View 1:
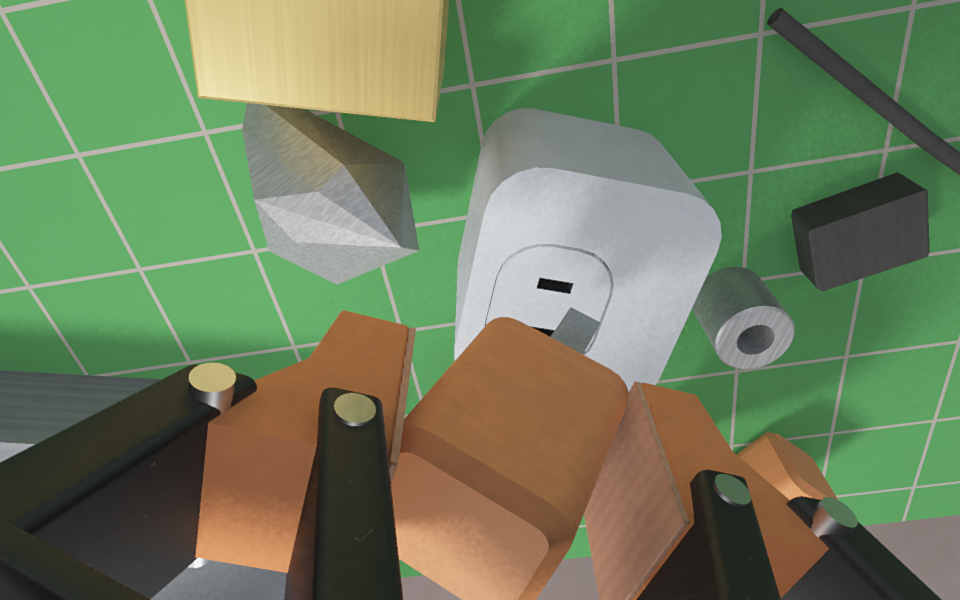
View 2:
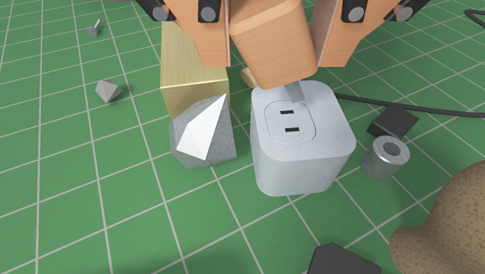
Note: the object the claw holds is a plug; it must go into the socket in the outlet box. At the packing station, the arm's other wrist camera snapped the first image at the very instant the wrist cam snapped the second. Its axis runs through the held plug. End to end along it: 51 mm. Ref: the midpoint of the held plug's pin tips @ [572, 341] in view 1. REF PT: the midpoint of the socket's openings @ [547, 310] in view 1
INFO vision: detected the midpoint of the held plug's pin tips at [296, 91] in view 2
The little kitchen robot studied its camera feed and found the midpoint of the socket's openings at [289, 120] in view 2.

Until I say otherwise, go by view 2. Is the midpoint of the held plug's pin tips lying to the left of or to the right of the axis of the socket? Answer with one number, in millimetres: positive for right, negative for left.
0
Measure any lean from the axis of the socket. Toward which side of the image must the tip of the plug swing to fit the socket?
Left
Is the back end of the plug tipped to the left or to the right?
left
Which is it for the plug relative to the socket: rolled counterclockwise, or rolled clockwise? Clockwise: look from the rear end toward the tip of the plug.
Clockwise
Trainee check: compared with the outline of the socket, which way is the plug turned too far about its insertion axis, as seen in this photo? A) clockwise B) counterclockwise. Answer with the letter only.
A
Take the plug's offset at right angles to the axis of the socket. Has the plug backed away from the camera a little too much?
Yes
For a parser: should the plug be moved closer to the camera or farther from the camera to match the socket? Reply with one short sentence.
It should be moved closer to the camera.
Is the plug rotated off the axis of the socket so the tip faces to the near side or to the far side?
Far side
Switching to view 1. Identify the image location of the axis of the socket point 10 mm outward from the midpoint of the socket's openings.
[552, 336]
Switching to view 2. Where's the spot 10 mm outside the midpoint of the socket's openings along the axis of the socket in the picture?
[292, 107]
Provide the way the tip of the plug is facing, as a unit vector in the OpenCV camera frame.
[0.43, 0.50, 0.75]
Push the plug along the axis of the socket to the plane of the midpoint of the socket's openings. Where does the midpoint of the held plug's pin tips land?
[291, 114]
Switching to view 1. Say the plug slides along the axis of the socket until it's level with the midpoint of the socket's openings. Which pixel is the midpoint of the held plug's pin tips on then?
[561, 294]
